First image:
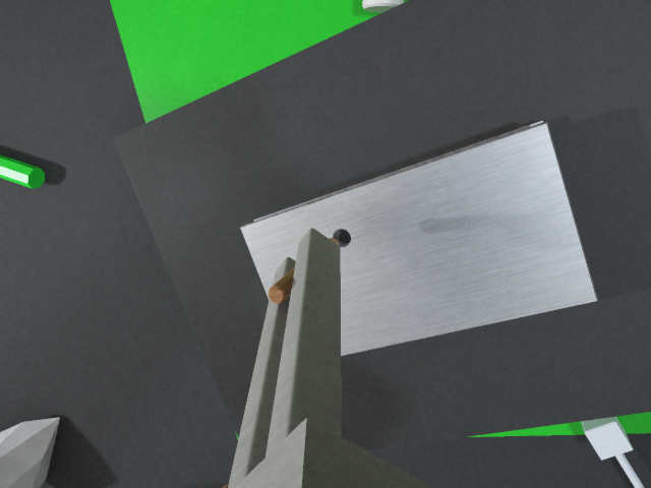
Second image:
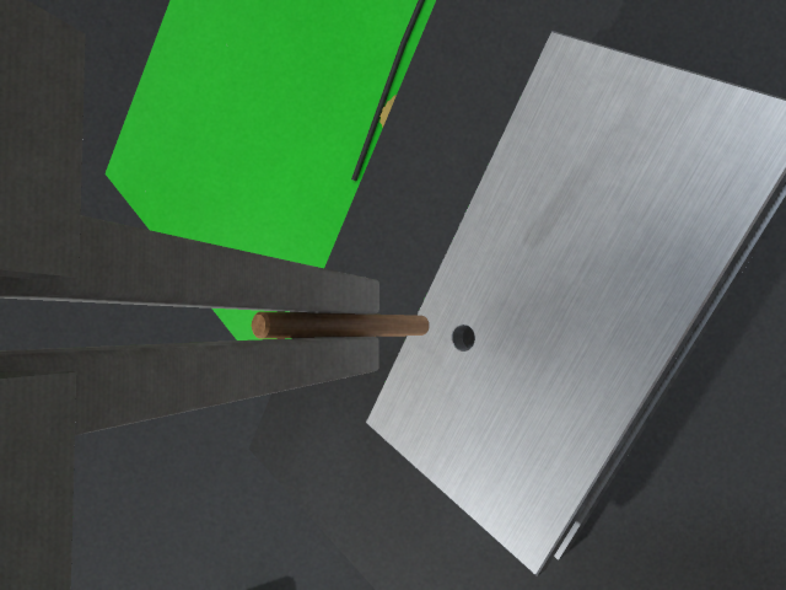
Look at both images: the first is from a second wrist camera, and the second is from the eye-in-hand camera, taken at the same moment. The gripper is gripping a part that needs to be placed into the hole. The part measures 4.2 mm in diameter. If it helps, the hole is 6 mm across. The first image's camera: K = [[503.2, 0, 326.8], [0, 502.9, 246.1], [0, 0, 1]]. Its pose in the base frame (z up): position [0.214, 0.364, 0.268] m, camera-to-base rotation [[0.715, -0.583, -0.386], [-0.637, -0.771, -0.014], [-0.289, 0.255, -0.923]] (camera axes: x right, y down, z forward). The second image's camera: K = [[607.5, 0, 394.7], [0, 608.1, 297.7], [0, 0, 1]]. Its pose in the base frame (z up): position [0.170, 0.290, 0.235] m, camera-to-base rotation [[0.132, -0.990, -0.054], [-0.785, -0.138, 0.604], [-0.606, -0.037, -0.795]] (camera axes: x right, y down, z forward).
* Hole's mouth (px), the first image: [341, 238]
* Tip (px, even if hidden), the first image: [332, 244]
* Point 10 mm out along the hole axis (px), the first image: [333, 245]
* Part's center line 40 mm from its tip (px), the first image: [282, 289]
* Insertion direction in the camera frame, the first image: [0.29, -0.26, 0.92]
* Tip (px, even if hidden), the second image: [422, 325]
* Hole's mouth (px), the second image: [463, 337]
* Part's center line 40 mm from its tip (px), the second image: [276, 325]
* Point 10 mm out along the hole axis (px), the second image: [439, 338]
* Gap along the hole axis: 16.3 mm
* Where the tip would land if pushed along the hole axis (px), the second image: [462, 325]
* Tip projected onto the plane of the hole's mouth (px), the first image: [346, 231]

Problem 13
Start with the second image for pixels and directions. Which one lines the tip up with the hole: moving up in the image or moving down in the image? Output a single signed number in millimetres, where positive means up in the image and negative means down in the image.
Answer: -2.8

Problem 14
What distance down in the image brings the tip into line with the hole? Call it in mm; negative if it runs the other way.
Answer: +2.8

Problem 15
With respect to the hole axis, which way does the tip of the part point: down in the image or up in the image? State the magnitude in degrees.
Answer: 0 deg

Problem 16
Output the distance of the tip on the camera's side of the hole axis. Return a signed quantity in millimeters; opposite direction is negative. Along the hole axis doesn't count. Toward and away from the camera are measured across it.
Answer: -0.1
